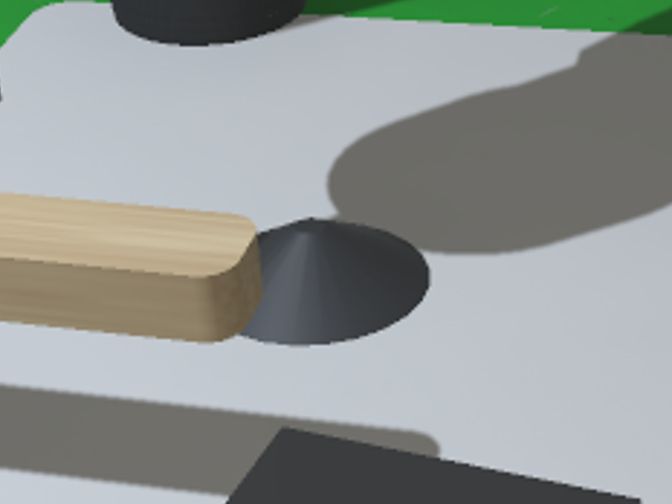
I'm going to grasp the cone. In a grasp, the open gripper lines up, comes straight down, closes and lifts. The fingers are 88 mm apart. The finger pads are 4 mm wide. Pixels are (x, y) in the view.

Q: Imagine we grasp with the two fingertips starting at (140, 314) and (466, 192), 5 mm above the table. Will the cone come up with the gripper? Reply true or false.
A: false
